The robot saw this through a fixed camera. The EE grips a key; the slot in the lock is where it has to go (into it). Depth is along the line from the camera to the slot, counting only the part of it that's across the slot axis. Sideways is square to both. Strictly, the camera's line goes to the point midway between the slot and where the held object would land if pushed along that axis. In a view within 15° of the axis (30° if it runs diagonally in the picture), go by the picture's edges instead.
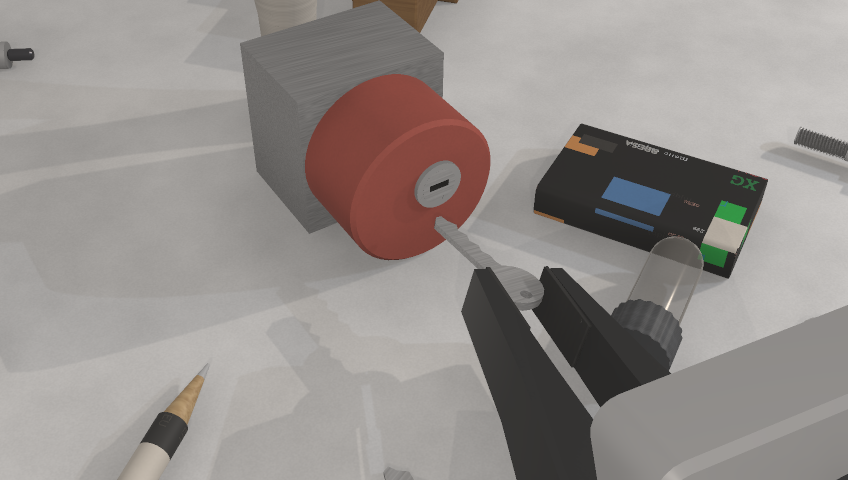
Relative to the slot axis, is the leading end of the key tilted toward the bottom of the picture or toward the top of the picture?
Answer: down

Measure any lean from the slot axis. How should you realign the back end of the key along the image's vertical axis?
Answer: Tilt it down

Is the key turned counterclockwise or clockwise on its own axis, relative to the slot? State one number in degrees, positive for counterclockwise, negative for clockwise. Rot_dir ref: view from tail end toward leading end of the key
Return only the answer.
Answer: -15

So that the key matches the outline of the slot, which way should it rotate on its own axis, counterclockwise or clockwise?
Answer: counterclockwise

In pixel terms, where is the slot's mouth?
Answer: [439, 185]

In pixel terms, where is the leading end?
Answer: [438, 219]

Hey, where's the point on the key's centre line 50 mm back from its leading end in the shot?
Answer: [531, 304]

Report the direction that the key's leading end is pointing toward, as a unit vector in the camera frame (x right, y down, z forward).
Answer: [-0.58, -0.55, 0.61]

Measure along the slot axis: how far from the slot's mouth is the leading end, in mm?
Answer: 9 mm

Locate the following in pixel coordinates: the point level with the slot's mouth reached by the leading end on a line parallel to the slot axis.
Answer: [424, 205]

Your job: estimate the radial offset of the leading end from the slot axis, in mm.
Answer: 9 mm
